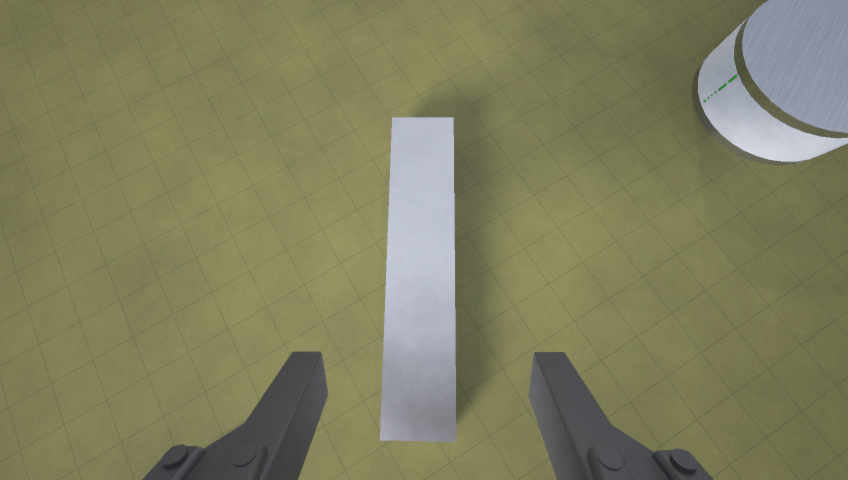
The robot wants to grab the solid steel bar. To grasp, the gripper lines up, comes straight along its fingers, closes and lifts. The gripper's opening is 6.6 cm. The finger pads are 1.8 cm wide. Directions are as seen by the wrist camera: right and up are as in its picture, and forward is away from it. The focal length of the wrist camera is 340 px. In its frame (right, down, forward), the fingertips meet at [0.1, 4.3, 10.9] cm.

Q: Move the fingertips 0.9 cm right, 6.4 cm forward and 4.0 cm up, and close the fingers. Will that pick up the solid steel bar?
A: Yes.

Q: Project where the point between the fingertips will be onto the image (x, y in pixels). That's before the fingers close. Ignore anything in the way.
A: [444, 246]
